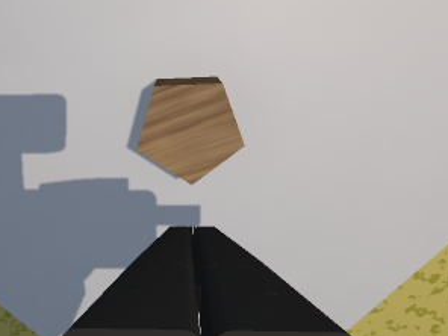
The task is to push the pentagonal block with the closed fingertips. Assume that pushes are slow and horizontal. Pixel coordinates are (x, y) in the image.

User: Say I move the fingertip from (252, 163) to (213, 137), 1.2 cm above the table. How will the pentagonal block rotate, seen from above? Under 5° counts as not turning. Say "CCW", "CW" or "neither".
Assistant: neither
